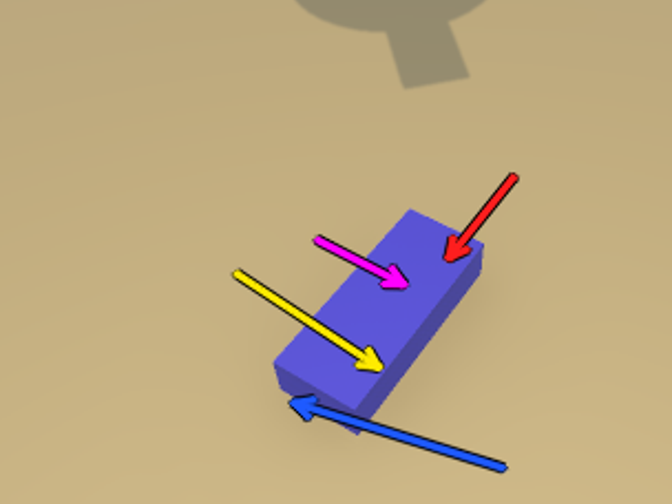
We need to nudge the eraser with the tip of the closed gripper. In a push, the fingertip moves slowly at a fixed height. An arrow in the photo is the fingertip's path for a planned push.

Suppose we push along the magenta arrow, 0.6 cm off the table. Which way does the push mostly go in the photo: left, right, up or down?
right

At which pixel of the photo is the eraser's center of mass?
(385, 314)

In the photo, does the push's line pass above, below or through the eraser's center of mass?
Above it

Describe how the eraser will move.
It slides, and turns clockwise by about 25° (seen from above).
